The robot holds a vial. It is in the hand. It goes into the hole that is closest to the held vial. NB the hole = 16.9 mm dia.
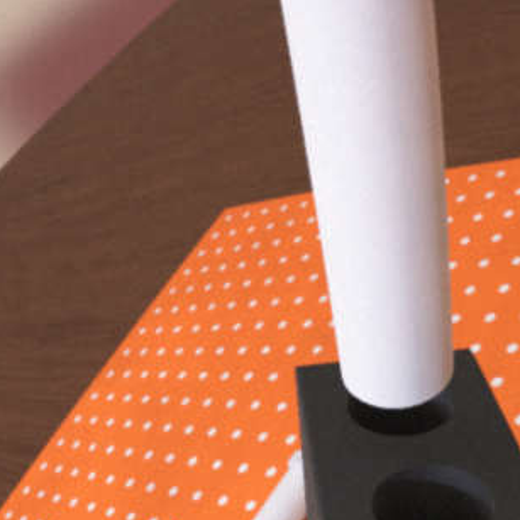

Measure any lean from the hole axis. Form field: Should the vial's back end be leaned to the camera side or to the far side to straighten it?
The back end should be leaned 11° to the far side.
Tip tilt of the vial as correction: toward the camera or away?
As correction, the tip should be tilted 11° toward the camera.
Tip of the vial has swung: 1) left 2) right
2
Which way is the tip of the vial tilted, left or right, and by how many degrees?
Right, 3 degrees
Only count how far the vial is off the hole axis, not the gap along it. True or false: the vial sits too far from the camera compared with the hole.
False
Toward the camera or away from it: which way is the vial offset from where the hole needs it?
Toward
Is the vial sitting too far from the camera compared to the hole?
No
